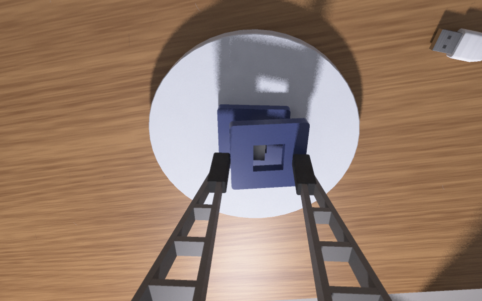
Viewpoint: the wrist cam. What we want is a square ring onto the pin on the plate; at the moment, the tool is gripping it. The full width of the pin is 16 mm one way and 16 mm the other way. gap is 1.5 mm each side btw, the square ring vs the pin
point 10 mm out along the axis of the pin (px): (252, 158)
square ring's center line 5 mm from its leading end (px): (268, 157)
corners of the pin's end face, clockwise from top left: (239, 138), (265, 139), (264, 160), (239, 159)
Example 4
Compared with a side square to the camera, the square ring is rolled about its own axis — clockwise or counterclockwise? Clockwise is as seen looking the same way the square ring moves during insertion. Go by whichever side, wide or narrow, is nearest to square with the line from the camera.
clockwise
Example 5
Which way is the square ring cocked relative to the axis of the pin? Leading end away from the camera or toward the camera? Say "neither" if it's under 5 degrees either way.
neither
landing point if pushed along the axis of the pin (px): (267, 149)
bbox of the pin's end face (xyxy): [239, 138, 265, 160]
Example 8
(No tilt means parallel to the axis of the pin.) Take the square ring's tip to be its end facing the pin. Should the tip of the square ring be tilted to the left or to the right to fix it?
The tip should be tilted to the right.
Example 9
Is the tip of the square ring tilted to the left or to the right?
The tip is tilted to the left.
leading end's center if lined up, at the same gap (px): (252, 152)
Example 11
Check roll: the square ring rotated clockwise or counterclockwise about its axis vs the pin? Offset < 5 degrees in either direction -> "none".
none
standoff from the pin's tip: 3.2 mm
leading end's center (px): (267, 152)
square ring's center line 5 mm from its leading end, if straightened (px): (267, 156)
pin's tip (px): (252, 149)
